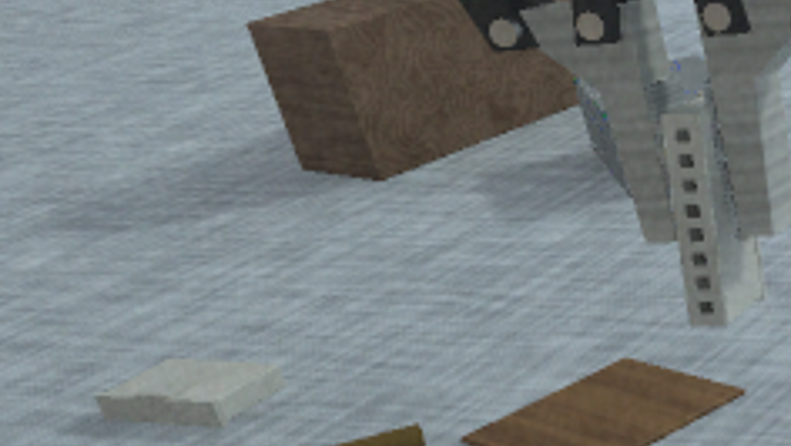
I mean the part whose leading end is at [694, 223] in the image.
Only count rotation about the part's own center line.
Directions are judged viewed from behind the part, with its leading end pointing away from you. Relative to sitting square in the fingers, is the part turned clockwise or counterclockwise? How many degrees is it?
counterclockwise, 4°
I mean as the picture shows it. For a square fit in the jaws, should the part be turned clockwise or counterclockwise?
counterclockwise
